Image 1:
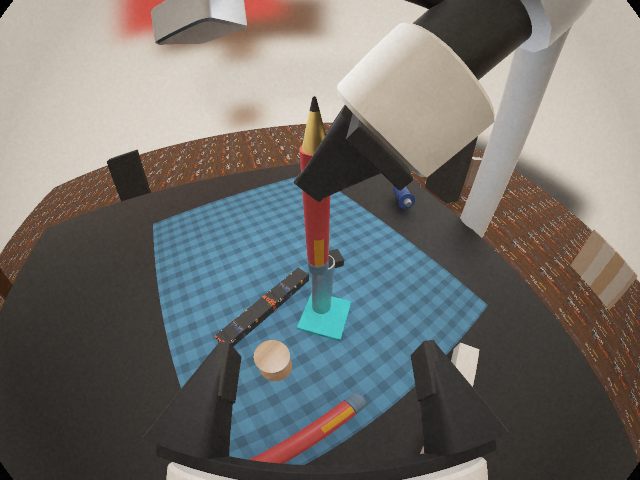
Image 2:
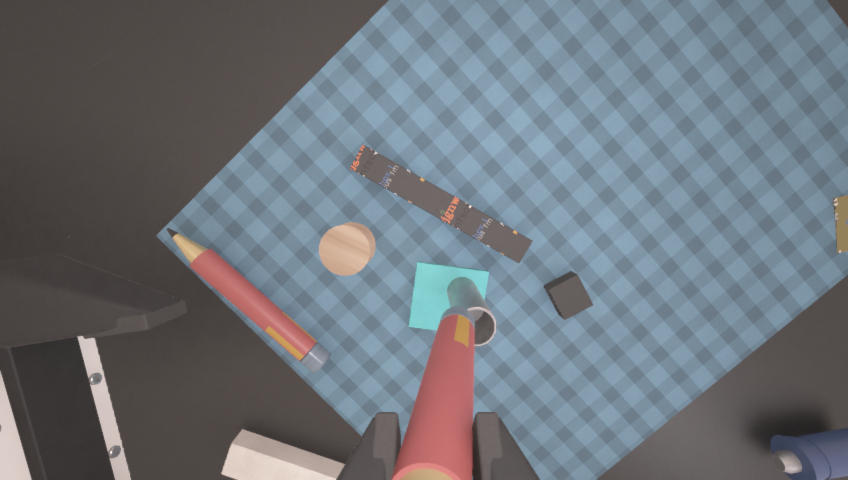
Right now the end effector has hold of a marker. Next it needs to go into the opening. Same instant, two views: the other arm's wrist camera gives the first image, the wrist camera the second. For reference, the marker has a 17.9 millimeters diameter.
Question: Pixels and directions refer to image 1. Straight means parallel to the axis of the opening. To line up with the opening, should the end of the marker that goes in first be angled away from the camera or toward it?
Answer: toward
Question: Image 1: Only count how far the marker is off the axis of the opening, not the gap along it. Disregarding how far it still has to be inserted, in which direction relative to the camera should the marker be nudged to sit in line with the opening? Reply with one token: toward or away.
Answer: away
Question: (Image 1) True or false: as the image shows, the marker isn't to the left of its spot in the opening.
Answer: False
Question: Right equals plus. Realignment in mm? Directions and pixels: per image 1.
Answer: 4.3 mm
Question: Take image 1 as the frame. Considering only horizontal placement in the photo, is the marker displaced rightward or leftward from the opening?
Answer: It's displaced leftward.
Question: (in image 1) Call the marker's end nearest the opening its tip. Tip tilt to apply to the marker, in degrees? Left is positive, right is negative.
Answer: +2°
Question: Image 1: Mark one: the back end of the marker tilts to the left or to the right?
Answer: left
